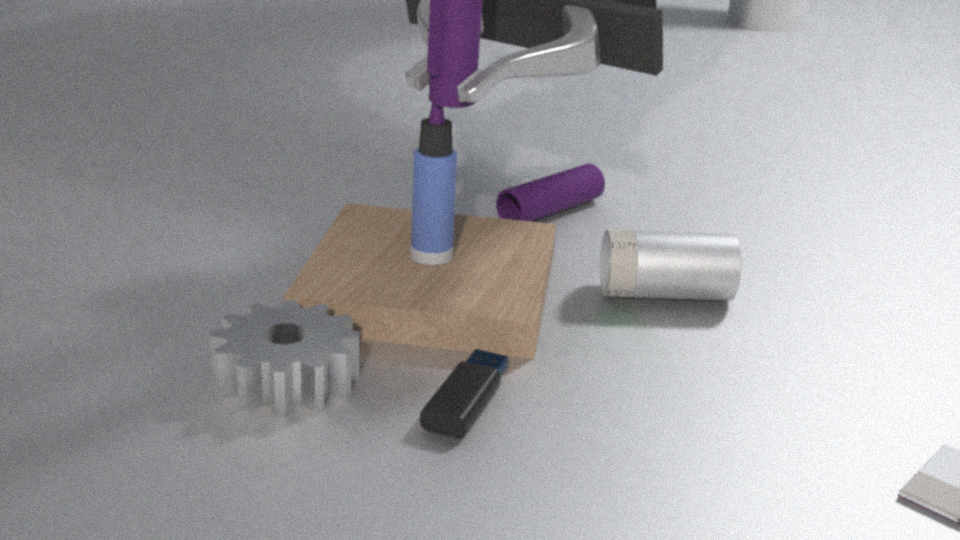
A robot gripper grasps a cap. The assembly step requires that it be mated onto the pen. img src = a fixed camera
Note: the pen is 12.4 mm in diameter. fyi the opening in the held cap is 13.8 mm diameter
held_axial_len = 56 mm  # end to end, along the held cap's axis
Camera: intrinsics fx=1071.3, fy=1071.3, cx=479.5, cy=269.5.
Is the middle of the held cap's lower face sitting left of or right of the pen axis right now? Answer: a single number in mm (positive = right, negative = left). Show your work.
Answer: Lower end at (452, 100), pen at (437, 101)
Gap along the axis ≈ 0.3 mm
Pushed straight on, it lands at (452, 101)
Its miss has a component of 14.9 px right
Scale that way ≈ 2.8 px/mm
Offset = 14.9 / 2.8 = 5.3 mm
So: 5.3
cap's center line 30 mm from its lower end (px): (456, 17)
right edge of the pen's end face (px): (442, 102)
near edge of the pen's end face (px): (437, 103)
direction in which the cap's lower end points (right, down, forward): [-0.07, 0.89, 0.45]
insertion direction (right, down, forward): [-0.05, 0.90, 0.43]
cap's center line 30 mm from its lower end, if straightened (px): (455, 16)
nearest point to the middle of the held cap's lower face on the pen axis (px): (437, 101)
